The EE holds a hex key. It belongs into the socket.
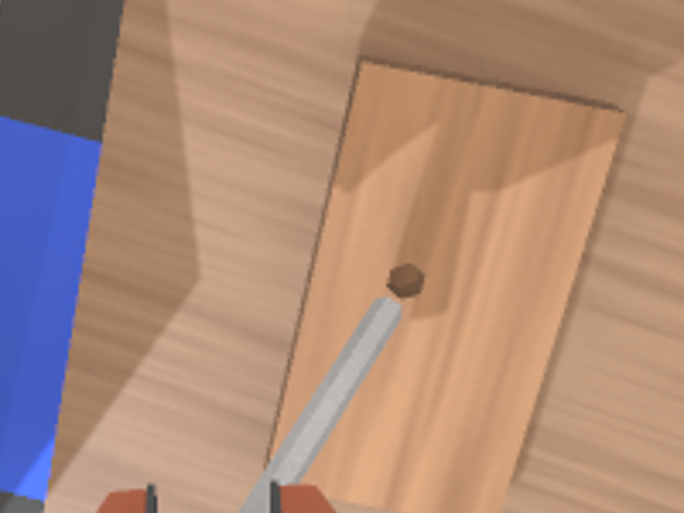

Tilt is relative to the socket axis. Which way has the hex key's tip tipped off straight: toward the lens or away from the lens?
Toward the lens, by 16°.
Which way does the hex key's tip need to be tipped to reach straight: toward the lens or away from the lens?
Away from the lens, by 16°.
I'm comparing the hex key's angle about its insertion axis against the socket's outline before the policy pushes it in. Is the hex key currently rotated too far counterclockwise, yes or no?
Yes.
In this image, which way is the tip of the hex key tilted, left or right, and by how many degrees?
Right, 32 degrees
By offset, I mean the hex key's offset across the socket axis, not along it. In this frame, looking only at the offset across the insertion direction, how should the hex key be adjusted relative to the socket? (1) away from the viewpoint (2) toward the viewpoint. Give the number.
2
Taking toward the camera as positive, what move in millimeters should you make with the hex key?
0.9 mm
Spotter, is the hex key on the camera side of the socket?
No
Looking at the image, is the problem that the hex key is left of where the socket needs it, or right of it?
It's left of it.
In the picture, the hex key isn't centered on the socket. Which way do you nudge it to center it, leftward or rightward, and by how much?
Rightward, 2.5 mm
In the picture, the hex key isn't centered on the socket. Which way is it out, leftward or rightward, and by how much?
Leftward, 2.5 mm
